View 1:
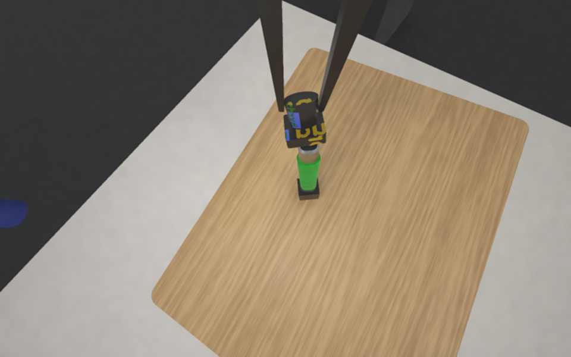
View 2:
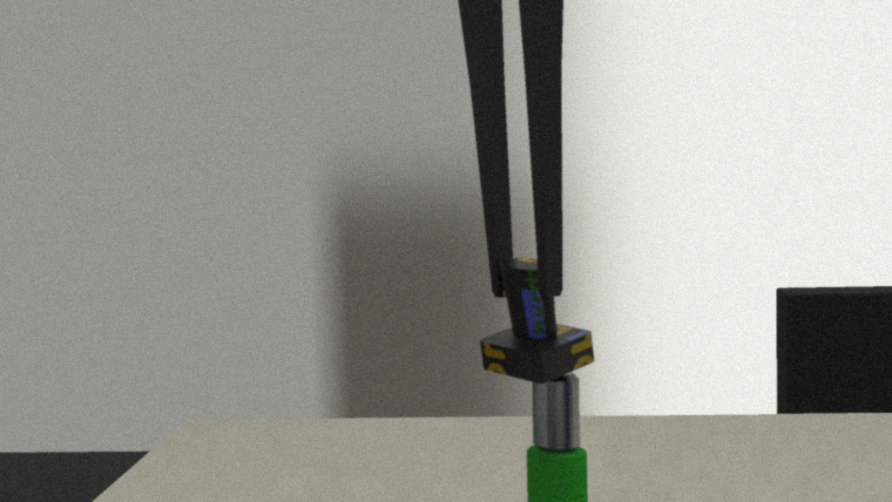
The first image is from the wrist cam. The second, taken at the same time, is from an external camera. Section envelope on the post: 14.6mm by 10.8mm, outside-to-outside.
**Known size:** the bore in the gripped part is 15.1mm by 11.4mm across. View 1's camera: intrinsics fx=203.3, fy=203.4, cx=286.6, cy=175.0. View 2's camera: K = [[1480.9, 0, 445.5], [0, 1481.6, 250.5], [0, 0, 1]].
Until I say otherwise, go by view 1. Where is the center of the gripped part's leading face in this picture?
x=305, y=133

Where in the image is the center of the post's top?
x=308, y=145

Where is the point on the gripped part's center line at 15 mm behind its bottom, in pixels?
x=303, y=117

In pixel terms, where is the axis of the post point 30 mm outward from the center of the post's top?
x=308, y=120

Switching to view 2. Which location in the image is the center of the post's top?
x=555, y=372

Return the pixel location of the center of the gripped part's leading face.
x=538, y=365

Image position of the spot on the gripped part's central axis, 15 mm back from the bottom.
x=532, y=313

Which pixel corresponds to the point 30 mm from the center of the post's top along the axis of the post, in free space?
x=553, y=265

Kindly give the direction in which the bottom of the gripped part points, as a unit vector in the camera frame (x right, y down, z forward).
[0.14, 0.96, 0.24]

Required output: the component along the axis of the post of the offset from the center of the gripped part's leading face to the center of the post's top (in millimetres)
3.0

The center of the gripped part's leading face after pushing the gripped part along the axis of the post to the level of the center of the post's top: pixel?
x=539, y=376

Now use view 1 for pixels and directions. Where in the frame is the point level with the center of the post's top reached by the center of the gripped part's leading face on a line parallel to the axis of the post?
x=305, y=135

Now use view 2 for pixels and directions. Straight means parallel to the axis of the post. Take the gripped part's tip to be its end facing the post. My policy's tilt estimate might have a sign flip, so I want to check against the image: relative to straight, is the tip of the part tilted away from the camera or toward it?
The tip is tilted away from the camera.

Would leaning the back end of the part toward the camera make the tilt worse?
Yes

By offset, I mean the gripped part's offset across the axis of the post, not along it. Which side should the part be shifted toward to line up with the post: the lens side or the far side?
the far side

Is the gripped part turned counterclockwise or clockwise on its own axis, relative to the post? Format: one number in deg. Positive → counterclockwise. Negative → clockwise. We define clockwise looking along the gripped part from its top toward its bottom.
1.2

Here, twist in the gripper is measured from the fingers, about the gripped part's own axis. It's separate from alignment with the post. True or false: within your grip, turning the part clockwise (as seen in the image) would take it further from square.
False

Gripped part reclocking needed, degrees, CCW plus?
-4.1°

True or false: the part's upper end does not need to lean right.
false

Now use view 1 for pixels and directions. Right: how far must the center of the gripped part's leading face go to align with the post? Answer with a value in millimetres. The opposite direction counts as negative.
2.3

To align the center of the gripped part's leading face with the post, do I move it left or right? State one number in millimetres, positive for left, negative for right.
-2.3
